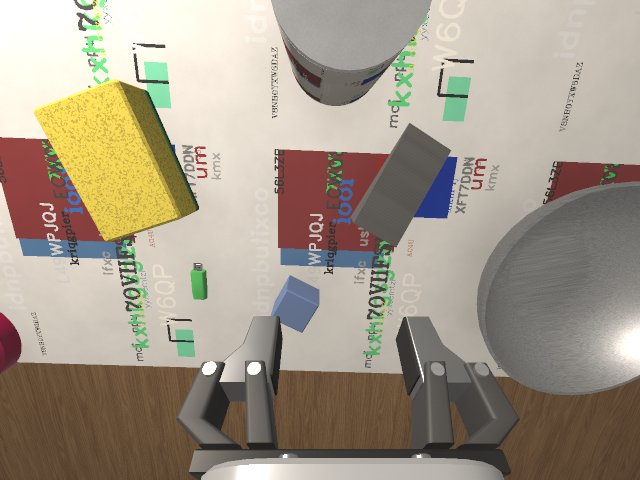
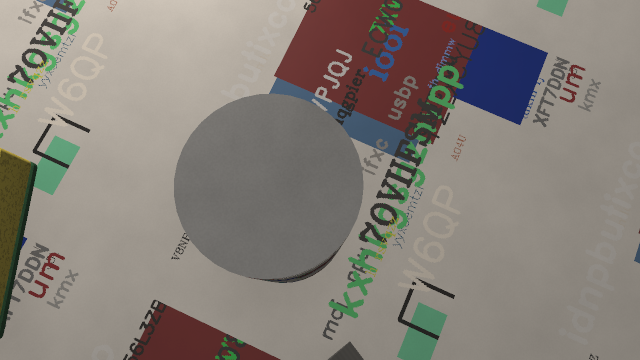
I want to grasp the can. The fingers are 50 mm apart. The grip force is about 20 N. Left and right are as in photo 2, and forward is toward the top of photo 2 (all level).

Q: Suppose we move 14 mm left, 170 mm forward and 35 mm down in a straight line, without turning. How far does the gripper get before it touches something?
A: All the way
